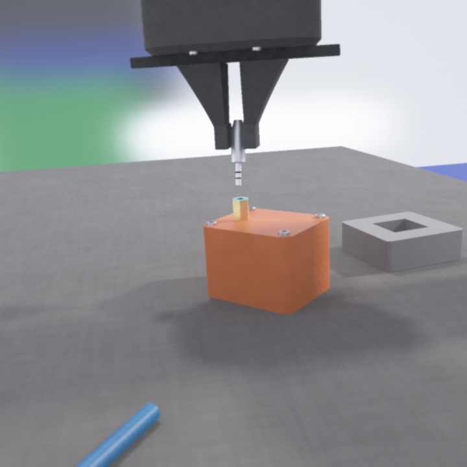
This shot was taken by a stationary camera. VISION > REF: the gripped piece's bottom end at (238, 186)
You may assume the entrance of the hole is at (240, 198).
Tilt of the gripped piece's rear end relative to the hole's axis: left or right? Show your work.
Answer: Lower end at (238, 186)
30 mm back along its center line: (238, 135)
If it were straight, that would be at (235, 135)
The difference has a component of 2.5 px right
At about 1.72 px/mm, that's 2.5 / 1.72 = 1.5 mm
Its rear end leans asin(1.5 / 30) = 3° that way, so its lower end points left
So: right
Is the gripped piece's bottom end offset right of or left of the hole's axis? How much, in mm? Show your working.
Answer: Lower end at (238, 186), hole at (240, 198)
Gap along the axis ≈ 8.3 mm
Pushed straight in, it lands at (239, 200)
Its miss has a component of 1.4 px left
Scale that way ≈ 1.67 px/mm
Offset = 1.4 / 1.67 = 0.8 mm
So: left, 0.8 mm
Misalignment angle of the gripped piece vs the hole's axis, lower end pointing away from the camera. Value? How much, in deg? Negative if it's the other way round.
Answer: -13
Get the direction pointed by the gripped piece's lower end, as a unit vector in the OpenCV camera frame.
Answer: [0.00, 1.00, 0.03]
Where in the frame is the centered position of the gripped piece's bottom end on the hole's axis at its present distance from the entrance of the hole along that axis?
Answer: (239, 185)
